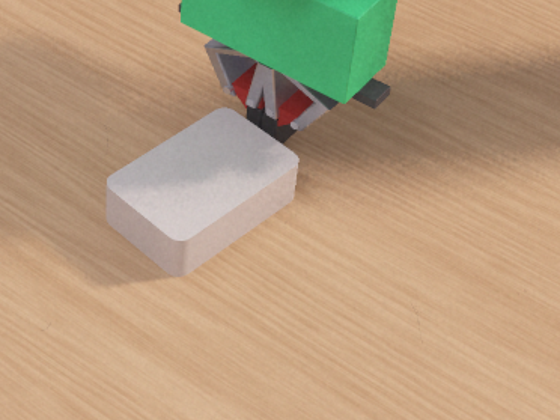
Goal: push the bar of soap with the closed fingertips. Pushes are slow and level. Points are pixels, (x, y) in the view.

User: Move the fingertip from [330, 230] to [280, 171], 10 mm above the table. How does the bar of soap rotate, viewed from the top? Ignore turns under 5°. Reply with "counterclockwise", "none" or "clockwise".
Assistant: counterclockwise
